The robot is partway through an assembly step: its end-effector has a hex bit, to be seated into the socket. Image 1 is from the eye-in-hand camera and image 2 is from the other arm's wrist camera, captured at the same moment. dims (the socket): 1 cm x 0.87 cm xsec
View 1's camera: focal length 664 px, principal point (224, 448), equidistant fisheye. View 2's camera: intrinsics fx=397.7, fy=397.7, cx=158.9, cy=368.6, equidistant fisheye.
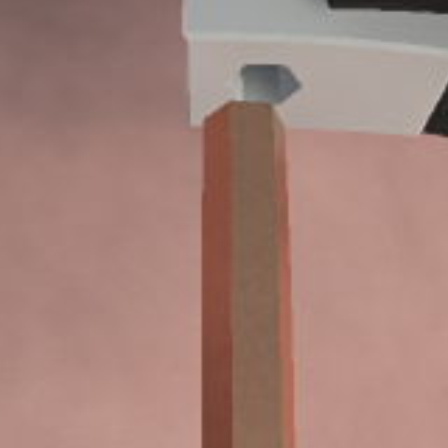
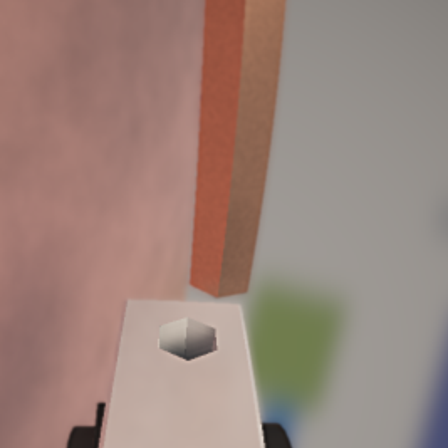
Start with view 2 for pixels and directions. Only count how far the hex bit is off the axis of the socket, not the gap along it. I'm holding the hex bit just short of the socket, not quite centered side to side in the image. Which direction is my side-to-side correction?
Leftward.
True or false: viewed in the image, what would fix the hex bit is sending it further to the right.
False
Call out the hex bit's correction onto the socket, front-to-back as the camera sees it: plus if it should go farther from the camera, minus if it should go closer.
-3.3 mm
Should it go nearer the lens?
Yes
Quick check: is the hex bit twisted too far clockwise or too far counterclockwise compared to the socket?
clockwise
